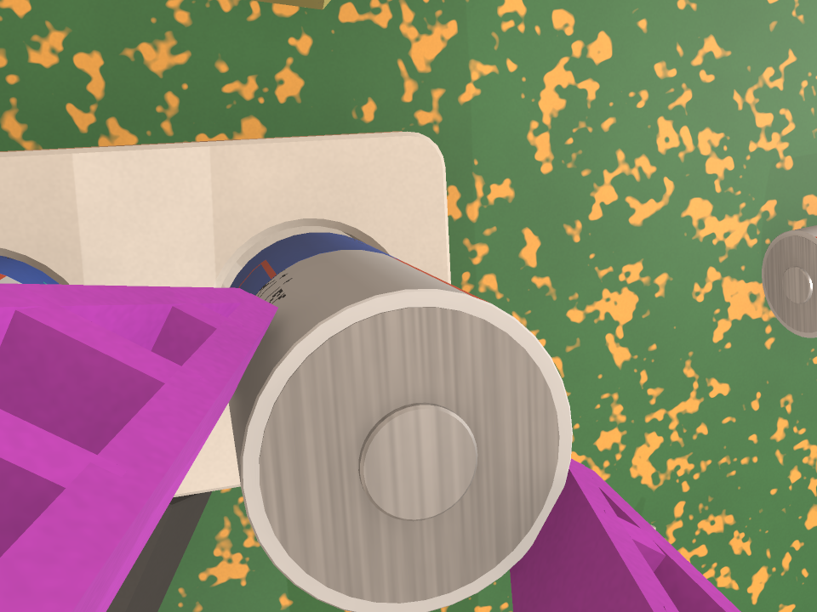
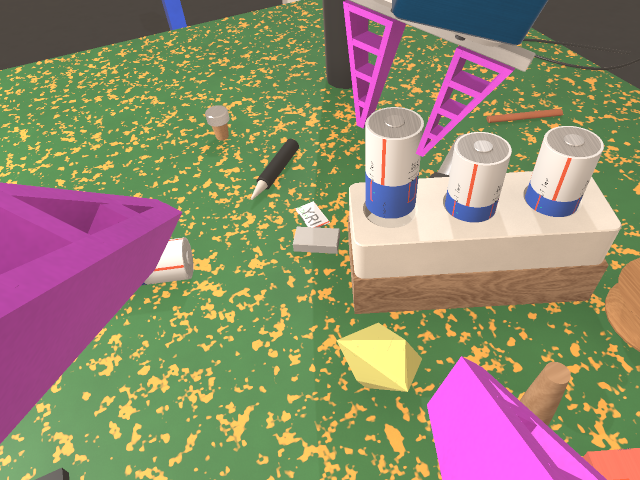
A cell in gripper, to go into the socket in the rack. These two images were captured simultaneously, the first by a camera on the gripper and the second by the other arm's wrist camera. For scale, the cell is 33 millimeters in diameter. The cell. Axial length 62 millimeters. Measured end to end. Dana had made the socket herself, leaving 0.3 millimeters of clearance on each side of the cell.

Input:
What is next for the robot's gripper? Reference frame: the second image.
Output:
It's lined up and straight, so guide it straight in.
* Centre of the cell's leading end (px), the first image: (318, 328)
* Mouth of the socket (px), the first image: (312, 321)
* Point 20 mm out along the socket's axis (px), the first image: (331, 346)
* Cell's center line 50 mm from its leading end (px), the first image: (389, 422)
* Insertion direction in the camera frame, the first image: [-0.27, -0.18, 0.95]
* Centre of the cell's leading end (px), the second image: (390, 201)
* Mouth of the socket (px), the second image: (390, 208)
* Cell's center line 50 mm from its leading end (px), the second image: (393, 138)
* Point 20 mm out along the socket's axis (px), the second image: (391, 185)
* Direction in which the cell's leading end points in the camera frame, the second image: [0.06, 0.68, 0.73]
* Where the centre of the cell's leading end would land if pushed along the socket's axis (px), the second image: (389, 208)
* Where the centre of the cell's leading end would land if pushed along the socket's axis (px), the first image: (313, 321)
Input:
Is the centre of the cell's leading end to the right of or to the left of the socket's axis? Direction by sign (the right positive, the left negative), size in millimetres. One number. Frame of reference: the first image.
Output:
0
